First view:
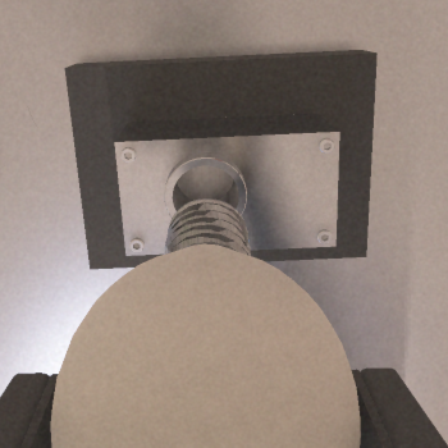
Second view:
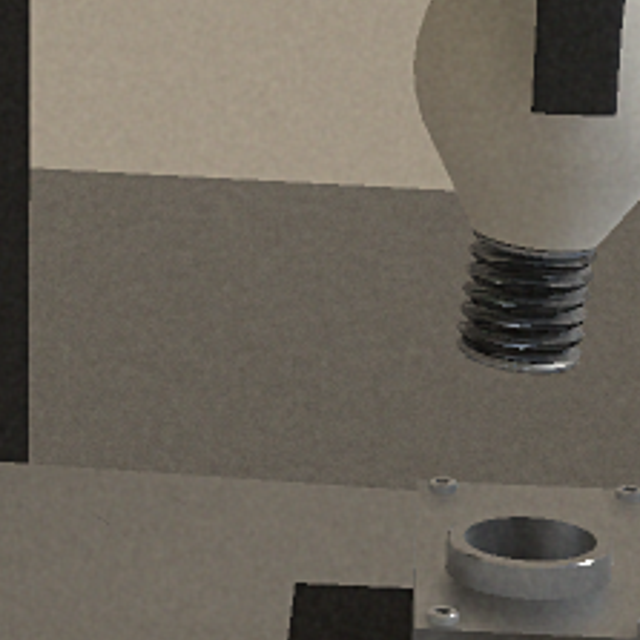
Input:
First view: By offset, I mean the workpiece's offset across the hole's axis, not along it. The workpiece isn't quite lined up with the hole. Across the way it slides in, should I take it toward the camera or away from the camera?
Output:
away
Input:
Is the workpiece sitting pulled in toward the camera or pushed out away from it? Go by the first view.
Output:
Pulled in toward the camera, 4.7 mm.
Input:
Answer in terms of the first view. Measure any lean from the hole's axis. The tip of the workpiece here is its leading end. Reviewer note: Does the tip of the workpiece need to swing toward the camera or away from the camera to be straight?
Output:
The tip needs to swing 5° away from the camera.
